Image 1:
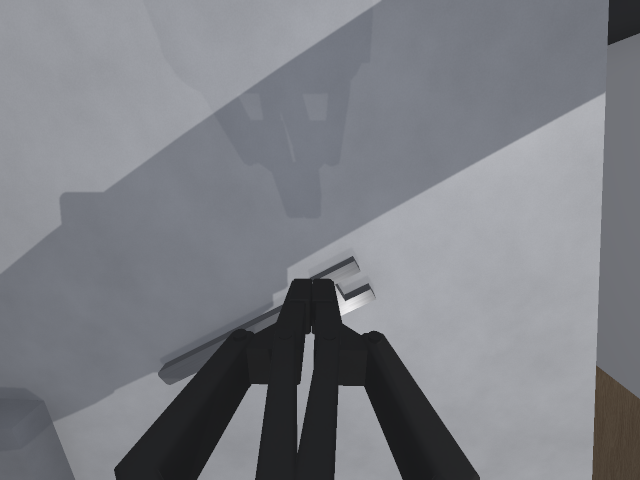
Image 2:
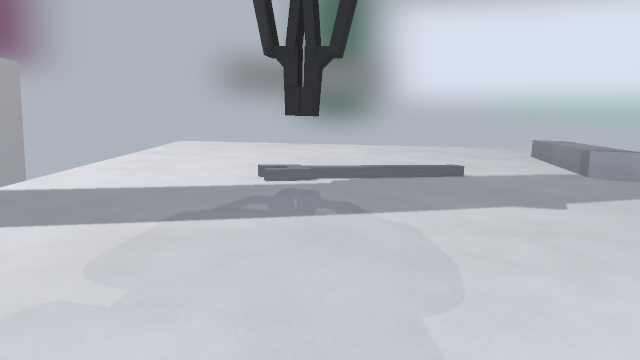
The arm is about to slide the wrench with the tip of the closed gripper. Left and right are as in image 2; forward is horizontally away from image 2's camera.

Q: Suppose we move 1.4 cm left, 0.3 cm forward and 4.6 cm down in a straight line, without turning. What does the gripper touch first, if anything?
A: The wrench
